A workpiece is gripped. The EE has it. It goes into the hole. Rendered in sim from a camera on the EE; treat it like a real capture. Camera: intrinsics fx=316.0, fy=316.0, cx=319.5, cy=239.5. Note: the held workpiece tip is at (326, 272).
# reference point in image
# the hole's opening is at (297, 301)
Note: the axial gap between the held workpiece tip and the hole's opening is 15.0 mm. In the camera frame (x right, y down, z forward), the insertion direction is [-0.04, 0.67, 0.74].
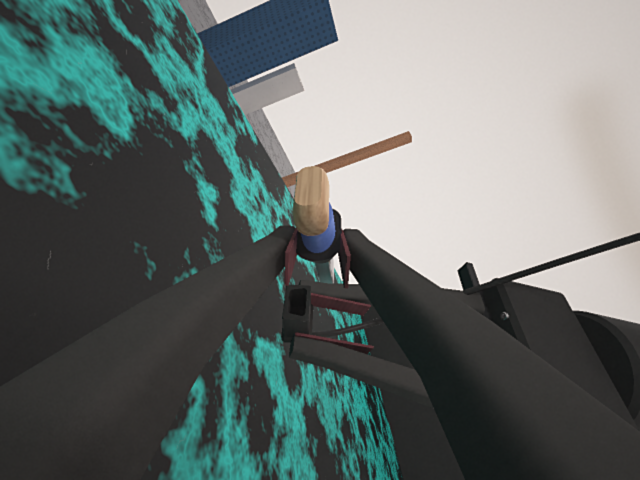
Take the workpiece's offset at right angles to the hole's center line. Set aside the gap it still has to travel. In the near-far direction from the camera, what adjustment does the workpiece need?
Move it nearer the camera.
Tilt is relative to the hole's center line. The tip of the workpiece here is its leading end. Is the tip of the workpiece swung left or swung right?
It's swung right.
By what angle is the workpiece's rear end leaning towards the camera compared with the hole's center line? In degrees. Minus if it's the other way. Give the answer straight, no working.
1.2
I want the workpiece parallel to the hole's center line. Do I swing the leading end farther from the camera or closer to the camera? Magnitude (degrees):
Closer, 1.2°
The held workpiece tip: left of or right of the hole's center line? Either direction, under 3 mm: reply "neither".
Right
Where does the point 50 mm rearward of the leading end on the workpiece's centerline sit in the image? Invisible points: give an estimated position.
(310, 190)
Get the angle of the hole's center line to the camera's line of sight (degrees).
31.3°
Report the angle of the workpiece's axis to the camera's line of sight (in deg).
35.8°
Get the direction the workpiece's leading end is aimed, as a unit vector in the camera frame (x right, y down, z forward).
[0.13, 0.65, 0.75]
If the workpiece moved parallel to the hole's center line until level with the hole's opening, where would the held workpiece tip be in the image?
(325, 289)
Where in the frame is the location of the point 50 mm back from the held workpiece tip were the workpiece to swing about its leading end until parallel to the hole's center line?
(334, 188)
